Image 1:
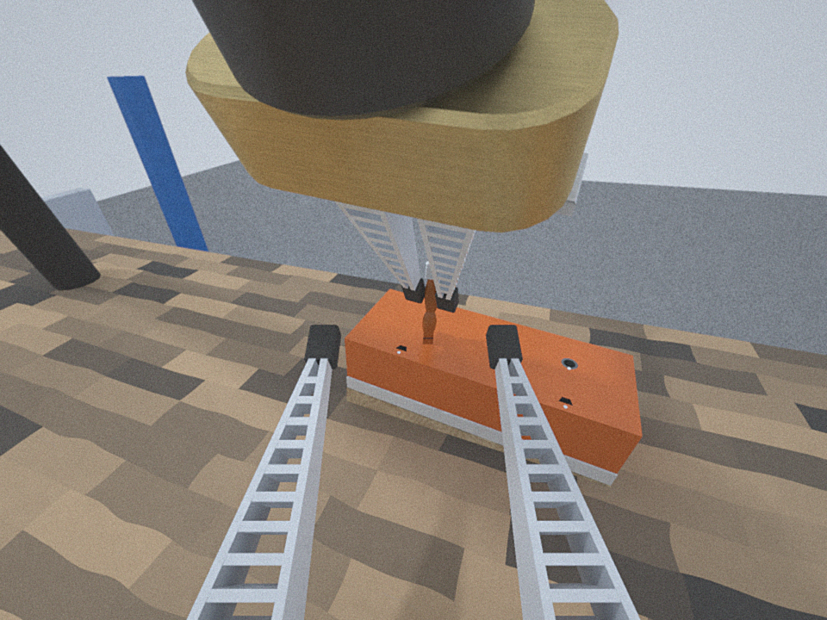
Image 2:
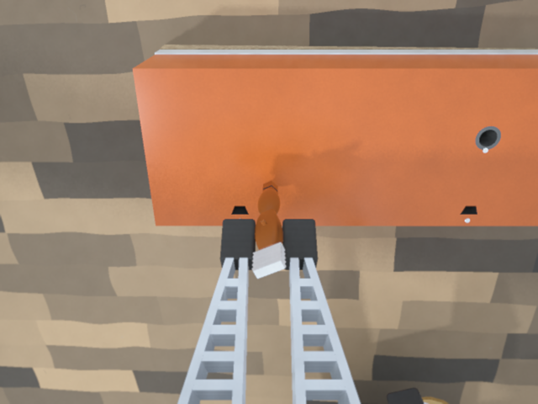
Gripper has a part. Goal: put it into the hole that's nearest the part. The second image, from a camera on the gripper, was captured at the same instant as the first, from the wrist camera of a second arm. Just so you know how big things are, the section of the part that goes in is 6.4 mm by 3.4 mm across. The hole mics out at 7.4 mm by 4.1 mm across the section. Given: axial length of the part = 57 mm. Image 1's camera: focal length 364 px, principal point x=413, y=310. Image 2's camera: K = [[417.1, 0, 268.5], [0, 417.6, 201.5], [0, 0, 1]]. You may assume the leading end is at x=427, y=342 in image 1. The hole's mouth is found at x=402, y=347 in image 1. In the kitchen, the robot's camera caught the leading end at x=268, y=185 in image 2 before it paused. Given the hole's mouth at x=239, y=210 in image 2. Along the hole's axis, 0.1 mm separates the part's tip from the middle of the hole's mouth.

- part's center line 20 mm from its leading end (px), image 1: x=429, y=317
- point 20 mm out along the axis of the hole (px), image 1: x=403, y=322
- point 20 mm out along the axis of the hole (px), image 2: x=236, y=235
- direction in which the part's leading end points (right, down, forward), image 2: [0.00, -0.46, 0.89]
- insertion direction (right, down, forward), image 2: [0.00, -0.46, 0.89]
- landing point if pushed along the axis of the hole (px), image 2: x=268, y=185
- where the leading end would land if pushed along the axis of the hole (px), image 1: x=427, y=342
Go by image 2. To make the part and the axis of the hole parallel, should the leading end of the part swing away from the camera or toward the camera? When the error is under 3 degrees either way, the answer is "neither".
neither
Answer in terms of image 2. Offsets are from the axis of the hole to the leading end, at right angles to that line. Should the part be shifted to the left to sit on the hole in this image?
Yes
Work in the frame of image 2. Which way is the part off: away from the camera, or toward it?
toward
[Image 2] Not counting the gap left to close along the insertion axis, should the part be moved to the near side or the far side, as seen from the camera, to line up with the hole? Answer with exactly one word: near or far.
far
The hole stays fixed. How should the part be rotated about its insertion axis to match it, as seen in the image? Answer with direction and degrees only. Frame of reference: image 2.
clockwise 24.9 degrees
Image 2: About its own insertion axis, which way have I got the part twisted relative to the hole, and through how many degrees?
Counterclockwise, through 24.9 degrees.
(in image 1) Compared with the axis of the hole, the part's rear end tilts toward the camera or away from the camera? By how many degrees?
0.0 degrees
